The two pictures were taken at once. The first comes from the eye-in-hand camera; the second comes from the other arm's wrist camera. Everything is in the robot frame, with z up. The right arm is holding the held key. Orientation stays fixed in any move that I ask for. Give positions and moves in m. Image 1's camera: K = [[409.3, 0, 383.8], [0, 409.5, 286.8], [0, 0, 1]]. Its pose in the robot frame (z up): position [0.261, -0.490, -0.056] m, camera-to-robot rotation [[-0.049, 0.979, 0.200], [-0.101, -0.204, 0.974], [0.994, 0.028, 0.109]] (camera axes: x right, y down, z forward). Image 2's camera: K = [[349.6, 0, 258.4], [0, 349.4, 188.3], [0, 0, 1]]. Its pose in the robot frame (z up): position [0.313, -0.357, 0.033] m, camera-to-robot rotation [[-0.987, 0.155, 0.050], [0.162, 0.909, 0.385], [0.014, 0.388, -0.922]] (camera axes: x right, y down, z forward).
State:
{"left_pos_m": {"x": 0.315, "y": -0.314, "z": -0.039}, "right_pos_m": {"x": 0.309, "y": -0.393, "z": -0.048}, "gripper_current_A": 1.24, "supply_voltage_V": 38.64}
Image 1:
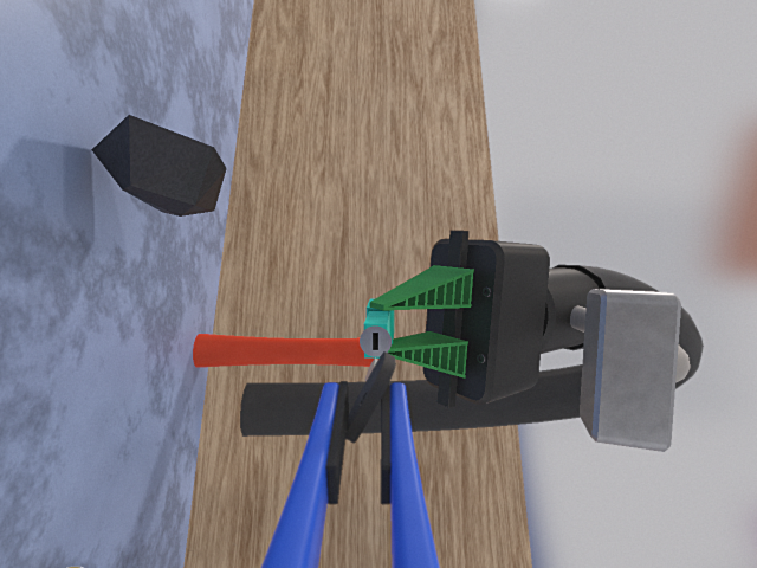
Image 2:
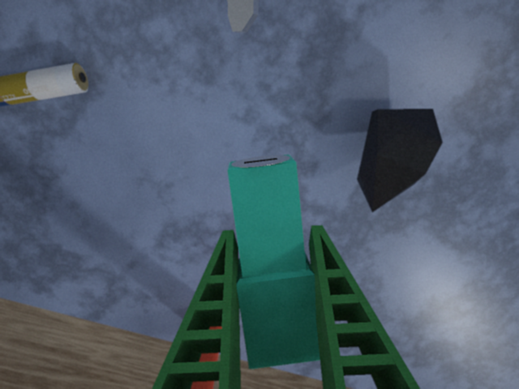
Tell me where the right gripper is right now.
{"x": 0.309, "y": -0.393, "z": -0.048}
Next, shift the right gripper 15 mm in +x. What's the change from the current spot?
{"x": 0.015, "y": 0.000, "z": 0.000}
